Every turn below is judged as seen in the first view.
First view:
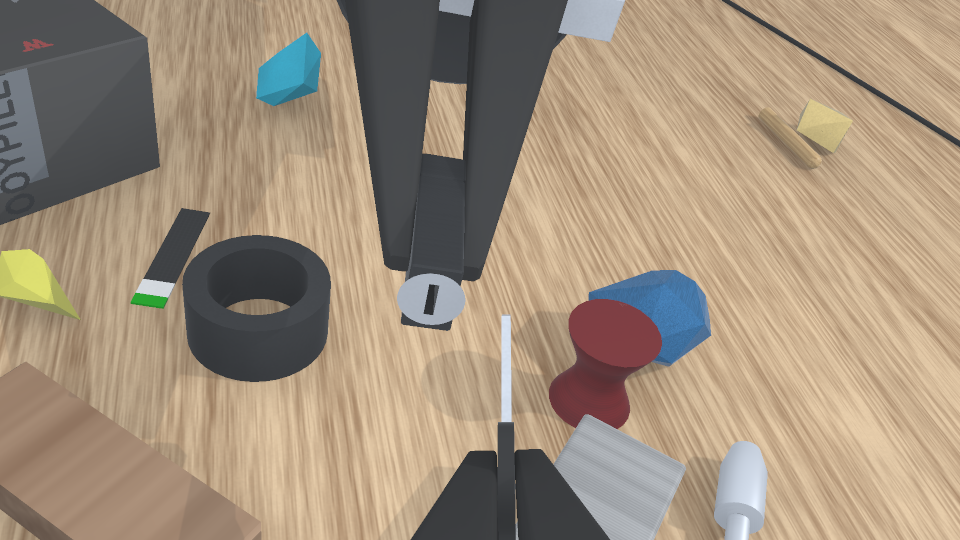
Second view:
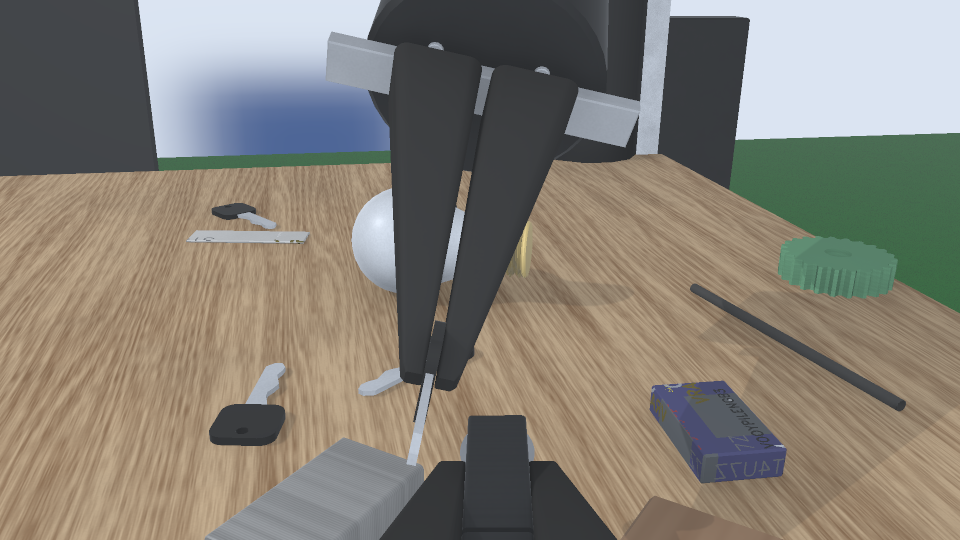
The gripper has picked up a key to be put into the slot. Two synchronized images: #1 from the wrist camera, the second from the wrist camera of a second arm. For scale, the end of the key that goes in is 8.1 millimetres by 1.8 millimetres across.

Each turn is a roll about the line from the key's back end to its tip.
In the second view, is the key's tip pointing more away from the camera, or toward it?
toward

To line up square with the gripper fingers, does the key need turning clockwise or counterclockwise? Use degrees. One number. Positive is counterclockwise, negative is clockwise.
0

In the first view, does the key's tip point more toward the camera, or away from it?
away
